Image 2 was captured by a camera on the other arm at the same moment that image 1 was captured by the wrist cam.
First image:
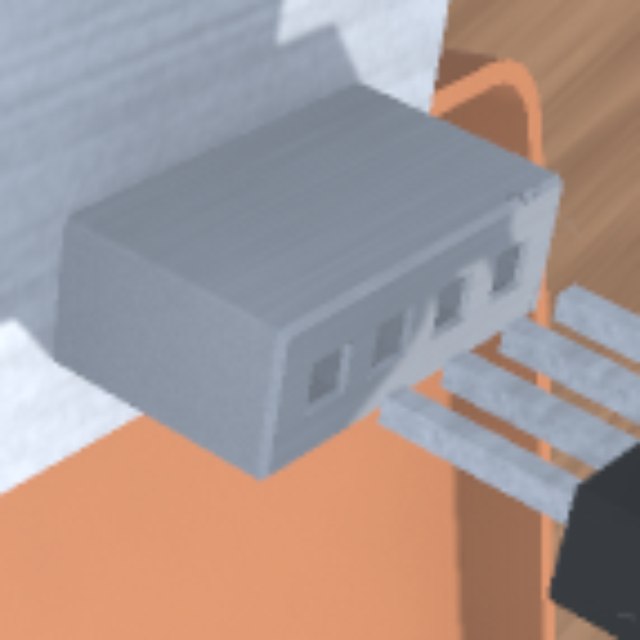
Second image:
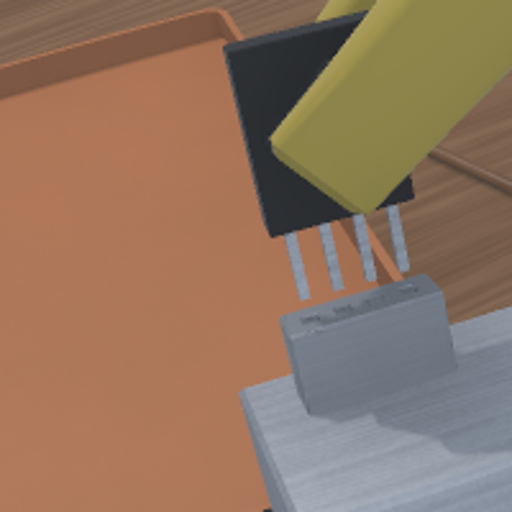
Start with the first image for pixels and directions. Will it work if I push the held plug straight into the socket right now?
Not yet. Turn the held plug 2.3 degrees anticlockwise, as seen from its back end. Then slide it straight in.
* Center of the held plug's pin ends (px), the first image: (481, 350)
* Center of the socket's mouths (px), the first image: (423, 322)
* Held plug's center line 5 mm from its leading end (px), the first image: (567, 394)
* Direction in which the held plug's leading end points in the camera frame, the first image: [-0.76, -0.44, 0.48]
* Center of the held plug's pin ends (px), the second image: (354, 283)
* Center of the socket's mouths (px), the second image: (359, 303)
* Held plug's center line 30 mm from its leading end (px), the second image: (312, 88)
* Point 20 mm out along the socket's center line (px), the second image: (332, 177)
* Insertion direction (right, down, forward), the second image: [0.17, 0.91, 0.37]
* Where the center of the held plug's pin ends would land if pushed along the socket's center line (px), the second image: (359, 303)
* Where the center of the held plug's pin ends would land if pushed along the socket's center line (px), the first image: (425, 321)
